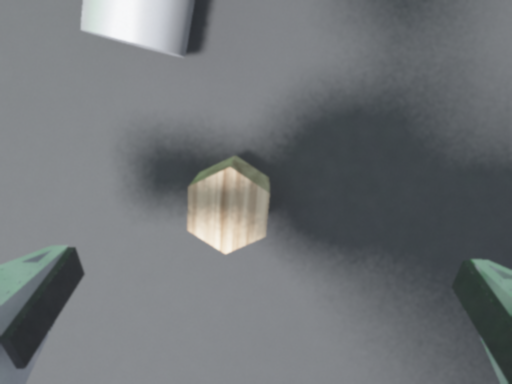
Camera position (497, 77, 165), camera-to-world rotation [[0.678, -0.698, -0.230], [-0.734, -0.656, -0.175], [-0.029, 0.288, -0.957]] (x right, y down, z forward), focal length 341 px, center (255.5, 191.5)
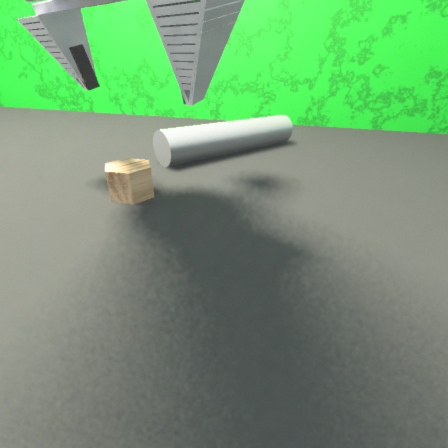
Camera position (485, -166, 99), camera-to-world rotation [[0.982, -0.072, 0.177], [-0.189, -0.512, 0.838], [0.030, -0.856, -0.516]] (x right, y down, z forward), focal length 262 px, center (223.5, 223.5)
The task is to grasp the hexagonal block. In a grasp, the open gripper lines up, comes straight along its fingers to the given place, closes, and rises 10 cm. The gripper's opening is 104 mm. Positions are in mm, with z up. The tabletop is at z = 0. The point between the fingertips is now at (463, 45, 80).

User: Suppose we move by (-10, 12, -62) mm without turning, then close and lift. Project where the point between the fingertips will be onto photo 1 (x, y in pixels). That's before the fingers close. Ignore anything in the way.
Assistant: (232, 195)

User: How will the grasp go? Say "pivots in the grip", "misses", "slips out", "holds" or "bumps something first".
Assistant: holds

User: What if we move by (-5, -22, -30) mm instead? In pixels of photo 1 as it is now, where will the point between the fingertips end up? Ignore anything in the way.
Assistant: (298, 272)

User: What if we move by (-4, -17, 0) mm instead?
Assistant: (298, 311)

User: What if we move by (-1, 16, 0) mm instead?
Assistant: (220, 230)
